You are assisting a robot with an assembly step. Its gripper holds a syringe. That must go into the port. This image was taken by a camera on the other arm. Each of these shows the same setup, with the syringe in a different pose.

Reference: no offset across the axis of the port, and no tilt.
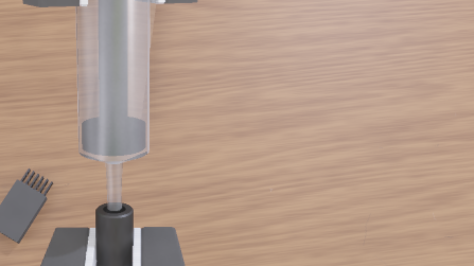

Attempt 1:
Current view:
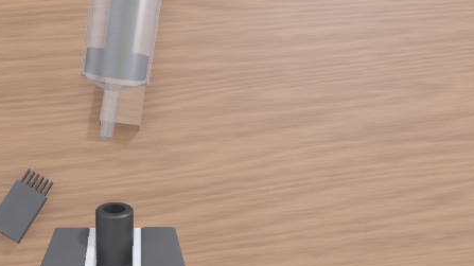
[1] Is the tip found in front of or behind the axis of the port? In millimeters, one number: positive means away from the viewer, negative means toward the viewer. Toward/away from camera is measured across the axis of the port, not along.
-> 6.1
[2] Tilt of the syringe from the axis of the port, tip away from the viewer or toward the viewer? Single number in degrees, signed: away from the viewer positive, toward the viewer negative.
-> -3
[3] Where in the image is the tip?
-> [105, 137]
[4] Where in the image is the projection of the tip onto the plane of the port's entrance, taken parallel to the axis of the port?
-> [106, 200]
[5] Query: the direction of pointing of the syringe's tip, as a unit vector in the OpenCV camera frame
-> [-0.15, 0.98, 0.14]

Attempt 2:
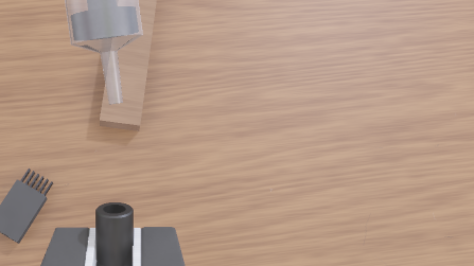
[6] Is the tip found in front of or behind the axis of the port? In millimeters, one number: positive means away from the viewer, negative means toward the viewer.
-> -1.4
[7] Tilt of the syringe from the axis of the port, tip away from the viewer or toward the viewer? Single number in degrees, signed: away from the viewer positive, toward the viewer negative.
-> -11
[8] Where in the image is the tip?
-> [115, 103]
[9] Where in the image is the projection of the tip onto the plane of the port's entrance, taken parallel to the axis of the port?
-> [116, 211]
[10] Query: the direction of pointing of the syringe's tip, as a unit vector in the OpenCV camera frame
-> [0.14, 0.99, 0.02]

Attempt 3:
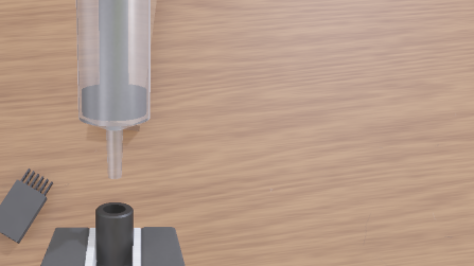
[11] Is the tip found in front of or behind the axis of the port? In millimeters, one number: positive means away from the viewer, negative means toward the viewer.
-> -0.3
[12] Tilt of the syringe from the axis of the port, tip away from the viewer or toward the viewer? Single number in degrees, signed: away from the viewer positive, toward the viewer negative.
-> 0
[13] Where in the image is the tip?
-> [114, 176]
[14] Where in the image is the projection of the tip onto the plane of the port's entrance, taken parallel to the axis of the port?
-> [115, 209]
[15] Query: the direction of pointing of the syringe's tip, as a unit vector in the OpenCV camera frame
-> [0.00, 0.98, 0.21]

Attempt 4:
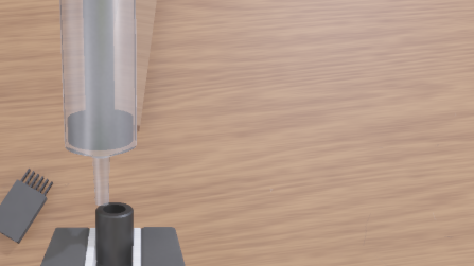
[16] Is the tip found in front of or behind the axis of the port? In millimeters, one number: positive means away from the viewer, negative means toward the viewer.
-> -1.8
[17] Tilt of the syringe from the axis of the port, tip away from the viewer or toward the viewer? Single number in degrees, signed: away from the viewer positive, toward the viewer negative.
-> 1
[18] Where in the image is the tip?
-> [102, 202]
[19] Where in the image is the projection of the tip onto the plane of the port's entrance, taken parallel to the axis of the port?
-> [102, 211]
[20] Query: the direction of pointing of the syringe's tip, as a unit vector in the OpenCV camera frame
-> [0.00, 0.97, 0.23]

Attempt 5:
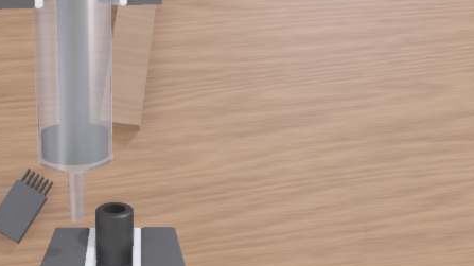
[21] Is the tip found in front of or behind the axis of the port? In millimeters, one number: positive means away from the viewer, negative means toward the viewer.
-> -6.2
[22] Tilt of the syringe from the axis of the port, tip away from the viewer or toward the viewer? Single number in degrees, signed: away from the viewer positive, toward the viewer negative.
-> 0
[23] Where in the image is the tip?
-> [77, 219]
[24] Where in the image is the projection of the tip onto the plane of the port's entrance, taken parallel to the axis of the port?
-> [77, 219]
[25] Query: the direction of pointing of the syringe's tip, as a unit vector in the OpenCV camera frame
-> [0.00, 0.98, 0.21]
